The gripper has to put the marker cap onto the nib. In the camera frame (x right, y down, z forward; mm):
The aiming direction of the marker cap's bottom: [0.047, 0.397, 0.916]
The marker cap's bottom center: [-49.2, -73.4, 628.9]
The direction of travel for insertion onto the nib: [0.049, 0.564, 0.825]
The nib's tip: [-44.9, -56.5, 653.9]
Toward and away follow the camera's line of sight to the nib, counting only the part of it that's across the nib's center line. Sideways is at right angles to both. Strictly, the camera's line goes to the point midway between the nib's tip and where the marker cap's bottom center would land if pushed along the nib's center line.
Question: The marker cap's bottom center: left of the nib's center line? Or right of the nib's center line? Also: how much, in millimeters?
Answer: left, 3 mm
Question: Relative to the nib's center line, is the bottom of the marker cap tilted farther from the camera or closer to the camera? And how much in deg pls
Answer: farther, 11°
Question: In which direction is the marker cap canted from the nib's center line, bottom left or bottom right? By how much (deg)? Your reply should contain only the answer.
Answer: right, 2°
